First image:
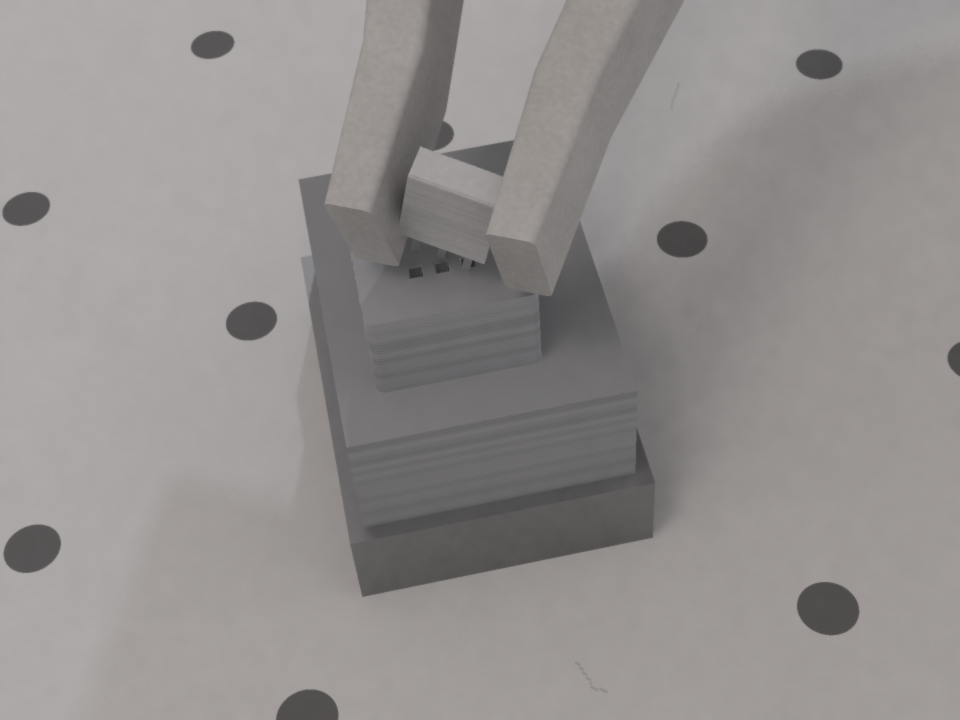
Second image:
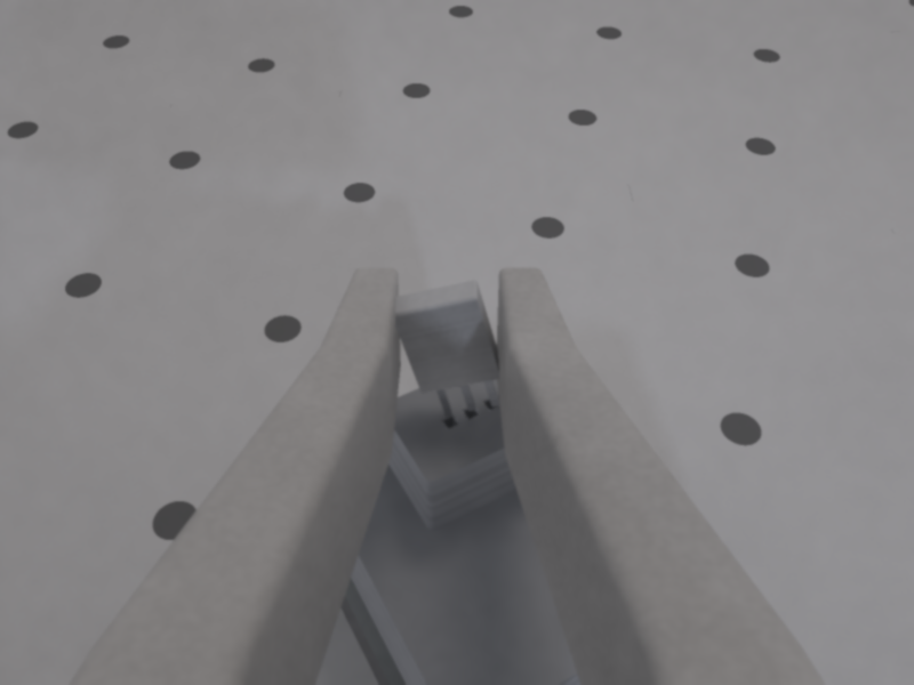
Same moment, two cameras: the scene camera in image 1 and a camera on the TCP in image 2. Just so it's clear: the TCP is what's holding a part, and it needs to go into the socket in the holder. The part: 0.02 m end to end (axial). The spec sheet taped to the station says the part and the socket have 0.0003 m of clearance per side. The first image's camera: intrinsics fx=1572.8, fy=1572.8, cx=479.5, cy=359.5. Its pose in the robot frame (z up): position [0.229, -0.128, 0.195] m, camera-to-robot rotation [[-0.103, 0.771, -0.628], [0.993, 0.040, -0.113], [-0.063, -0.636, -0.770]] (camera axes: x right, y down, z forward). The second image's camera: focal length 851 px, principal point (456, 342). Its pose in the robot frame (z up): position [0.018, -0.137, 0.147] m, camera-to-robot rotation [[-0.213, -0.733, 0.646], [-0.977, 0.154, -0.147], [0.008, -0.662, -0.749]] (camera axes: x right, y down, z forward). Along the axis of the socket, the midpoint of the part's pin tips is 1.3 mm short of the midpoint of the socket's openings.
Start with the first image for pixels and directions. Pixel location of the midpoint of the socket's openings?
(442, 266)
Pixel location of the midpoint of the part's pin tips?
(440, 258)
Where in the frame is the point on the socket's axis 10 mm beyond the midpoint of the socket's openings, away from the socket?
(435, 212)
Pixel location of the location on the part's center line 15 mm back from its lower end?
(454, 199)
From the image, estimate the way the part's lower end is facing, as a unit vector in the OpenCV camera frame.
[-0.13, 0.41, 0.90]
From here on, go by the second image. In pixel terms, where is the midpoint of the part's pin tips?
(472, 408)
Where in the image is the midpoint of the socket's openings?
(471, 412)
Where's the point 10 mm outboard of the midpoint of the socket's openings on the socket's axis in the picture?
(472, 369)
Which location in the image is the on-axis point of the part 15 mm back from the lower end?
(445, 328)
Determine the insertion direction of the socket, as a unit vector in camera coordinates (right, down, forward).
[-0.01, 0.66, 0.75]
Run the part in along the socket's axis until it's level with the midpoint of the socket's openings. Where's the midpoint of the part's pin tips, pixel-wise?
(472, 413)
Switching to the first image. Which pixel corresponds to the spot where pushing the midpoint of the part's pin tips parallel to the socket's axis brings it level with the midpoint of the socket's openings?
(441, 265)
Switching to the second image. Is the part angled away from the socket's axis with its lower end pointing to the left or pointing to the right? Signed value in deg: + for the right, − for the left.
+16
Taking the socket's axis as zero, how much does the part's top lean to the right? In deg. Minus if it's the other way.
-16
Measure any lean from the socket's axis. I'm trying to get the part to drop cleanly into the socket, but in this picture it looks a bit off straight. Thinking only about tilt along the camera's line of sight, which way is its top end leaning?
Away from the camera
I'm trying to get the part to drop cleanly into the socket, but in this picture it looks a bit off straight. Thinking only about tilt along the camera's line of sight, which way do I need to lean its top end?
Toward the camera
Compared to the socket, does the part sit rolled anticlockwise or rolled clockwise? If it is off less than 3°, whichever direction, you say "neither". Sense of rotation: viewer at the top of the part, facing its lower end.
Clockwise
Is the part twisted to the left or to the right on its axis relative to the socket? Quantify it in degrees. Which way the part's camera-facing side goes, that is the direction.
29° left
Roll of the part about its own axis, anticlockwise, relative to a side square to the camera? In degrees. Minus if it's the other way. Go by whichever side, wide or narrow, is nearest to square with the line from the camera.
-13
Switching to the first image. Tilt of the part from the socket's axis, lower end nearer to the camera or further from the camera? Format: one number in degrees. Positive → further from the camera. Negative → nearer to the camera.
+16
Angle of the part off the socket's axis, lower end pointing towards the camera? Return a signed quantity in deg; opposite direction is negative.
-16
